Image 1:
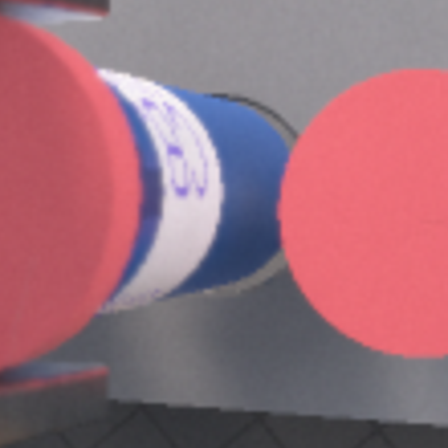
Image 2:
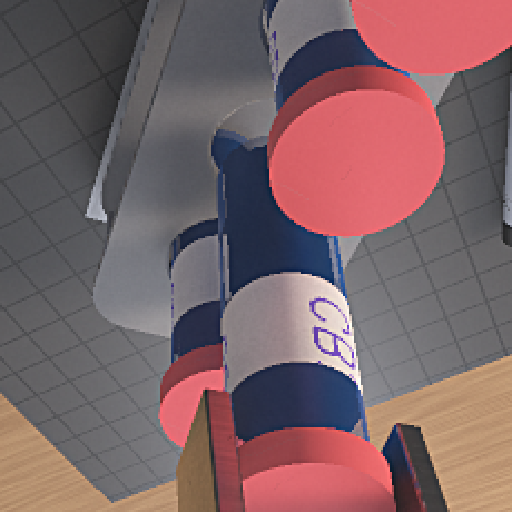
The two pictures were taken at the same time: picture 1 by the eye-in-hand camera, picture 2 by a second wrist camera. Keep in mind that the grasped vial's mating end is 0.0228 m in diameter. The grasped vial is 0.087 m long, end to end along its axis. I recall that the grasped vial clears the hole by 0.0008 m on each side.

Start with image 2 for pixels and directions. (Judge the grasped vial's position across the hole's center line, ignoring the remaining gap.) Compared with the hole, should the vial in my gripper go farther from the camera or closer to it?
It should go closer to the camera.
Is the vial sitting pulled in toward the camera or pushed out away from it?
Pushed out away from the camera, 1 mm.
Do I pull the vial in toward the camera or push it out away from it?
Pull it in toward the camera, 1 mm.
